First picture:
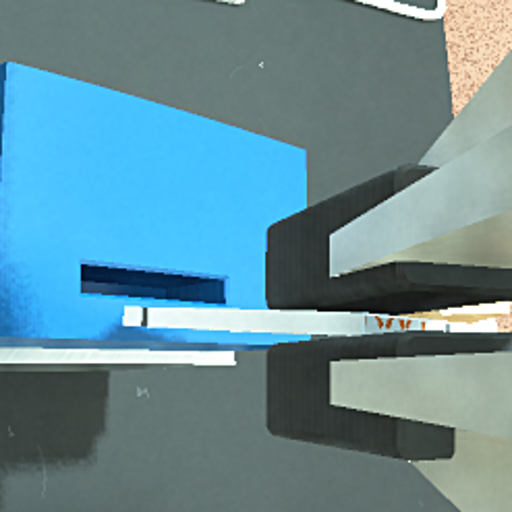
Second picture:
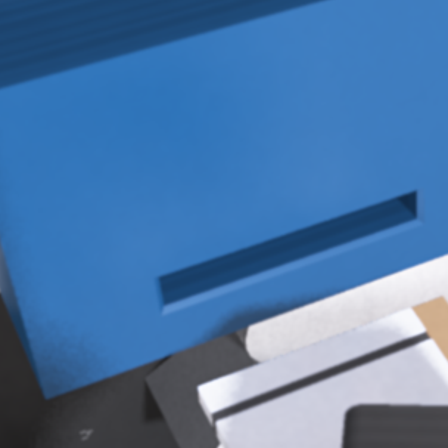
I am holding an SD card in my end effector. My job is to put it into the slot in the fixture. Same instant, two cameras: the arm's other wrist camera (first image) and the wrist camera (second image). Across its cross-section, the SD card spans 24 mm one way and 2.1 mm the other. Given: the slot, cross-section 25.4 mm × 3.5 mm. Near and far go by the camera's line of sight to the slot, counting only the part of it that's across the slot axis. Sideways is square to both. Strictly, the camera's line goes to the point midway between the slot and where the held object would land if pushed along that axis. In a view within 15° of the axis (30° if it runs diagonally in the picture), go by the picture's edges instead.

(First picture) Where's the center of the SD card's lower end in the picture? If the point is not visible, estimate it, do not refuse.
(197, 320)

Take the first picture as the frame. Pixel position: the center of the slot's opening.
(161, 285)

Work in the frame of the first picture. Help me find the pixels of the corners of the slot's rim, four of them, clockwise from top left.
(83, 263), (227, 279), (228, 304), (83, 292)

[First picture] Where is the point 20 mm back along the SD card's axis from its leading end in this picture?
(331, 325)

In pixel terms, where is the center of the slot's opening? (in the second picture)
(296, 249)

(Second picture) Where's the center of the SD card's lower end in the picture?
(324, 345)

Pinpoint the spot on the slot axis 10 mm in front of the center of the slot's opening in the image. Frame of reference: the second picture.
(342, 317)

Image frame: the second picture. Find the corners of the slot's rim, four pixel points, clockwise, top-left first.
(160, 280), (419, 193), (419, 222), (165, 309)

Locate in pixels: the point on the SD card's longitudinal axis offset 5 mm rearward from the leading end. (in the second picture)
(348, 385)

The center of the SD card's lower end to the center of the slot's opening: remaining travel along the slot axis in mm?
8 mm

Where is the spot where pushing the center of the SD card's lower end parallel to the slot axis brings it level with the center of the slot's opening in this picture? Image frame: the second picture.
(290, 295)

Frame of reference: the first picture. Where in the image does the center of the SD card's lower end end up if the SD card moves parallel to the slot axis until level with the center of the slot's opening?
(156, 325)

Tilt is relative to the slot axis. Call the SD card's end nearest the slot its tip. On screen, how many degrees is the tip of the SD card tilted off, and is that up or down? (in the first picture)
6°, up

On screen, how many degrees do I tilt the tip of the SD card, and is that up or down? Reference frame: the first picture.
6°, down

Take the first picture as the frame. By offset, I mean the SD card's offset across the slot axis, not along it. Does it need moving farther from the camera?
Yes.

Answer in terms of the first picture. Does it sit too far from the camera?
No.
